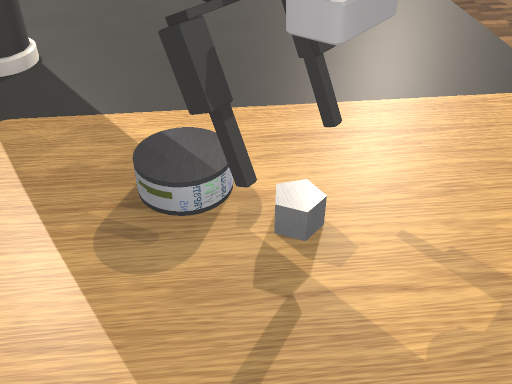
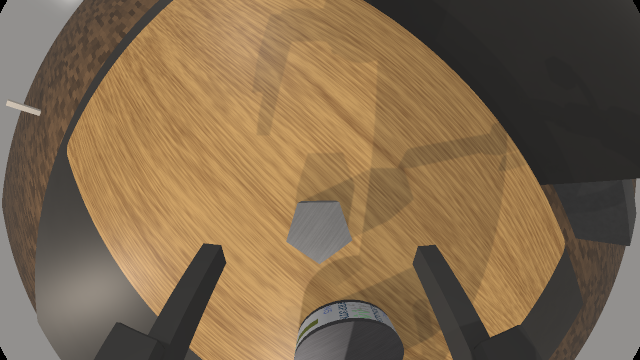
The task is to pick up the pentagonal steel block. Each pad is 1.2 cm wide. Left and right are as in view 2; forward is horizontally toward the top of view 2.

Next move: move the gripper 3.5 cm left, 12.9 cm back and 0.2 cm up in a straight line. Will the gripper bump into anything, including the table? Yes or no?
No
